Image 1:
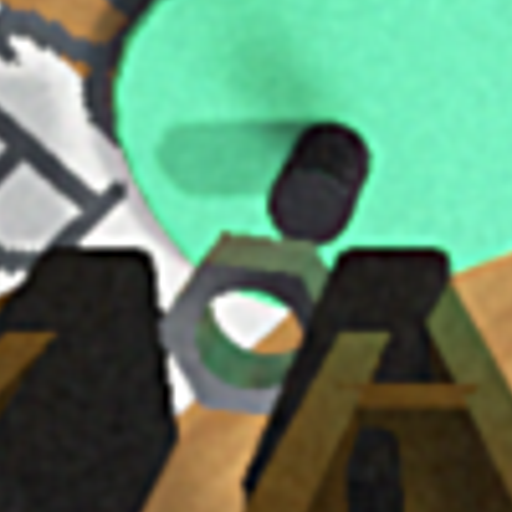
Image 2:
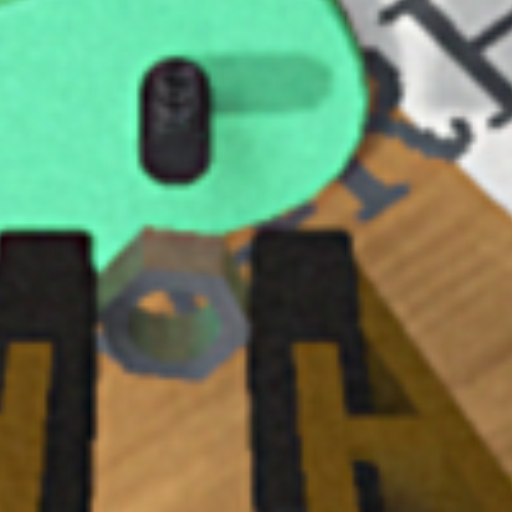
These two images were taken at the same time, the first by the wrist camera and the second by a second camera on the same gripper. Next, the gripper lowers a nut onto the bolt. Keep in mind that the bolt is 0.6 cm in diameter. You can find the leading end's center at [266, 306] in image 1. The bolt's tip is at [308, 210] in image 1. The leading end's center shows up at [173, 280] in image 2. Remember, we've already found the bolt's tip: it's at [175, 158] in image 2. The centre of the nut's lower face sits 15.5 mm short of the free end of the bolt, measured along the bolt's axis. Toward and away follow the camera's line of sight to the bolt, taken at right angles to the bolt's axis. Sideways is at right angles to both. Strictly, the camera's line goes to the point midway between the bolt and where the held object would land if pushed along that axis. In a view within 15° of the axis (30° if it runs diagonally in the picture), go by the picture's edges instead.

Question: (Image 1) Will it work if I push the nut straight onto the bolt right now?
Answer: Yes. It's lined up and straight, so slide it straight on.
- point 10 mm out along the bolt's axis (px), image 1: [280, 268]
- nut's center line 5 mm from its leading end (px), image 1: [249, 341]
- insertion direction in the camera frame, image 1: [0.00, -0.45, 0.89]
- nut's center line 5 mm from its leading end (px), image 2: [173, 325]
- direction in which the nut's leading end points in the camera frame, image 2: [0.05, -0.62, 0.78]
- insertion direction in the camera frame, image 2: [0.05, -0.62, 0.78]
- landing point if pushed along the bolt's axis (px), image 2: [173, 157]
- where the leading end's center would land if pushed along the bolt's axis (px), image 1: [310, 212]
